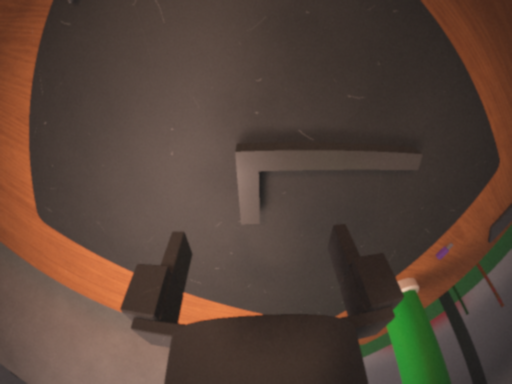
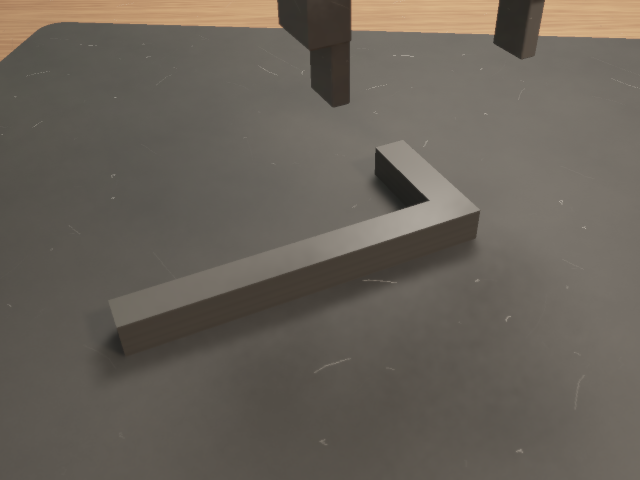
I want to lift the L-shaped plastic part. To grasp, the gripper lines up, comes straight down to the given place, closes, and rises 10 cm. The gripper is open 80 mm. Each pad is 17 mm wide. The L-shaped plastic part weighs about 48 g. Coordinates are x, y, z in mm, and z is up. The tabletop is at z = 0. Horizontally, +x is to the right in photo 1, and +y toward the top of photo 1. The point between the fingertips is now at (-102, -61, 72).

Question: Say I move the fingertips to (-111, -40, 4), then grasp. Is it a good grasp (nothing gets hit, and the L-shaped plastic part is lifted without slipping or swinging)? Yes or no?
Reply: No
